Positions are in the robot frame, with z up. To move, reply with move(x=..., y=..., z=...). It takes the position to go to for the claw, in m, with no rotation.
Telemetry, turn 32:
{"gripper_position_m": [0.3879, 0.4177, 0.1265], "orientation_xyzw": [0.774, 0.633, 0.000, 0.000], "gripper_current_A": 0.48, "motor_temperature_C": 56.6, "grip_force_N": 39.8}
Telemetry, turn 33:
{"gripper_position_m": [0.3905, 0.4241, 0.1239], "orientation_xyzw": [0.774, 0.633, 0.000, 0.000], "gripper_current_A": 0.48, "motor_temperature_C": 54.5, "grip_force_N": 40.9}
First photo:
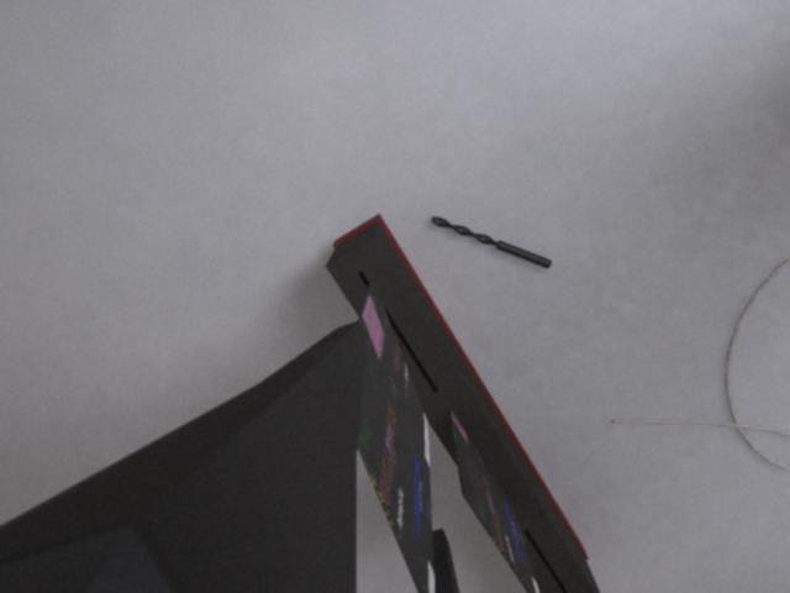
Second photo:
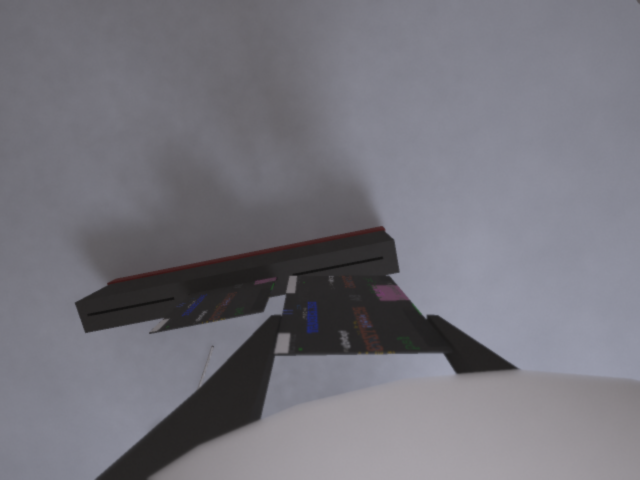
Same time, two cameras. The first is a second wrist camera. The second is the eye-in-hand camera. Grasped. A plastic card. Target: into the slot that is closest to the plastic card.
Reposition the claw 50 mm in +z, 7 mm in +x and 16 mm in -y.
move(x=0.3975, y=0.4081, z=0.1739)
